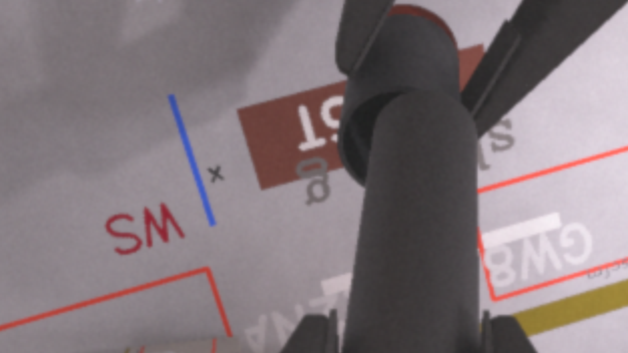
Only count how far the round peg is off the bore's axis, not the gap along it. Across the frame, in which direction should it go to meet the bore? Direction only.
left
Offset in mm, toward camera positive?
6.0 mm
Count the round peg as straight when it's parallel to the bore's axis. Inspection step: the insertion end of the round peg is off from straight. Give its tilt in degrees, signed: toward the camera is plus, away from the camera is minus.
2°
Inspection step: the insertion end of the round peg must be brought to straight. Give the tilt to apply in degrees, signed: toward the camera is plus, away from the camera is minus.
-2°
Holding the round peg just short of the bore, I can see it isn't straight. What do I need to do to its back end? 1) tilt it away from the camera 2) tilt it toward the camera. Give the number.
2
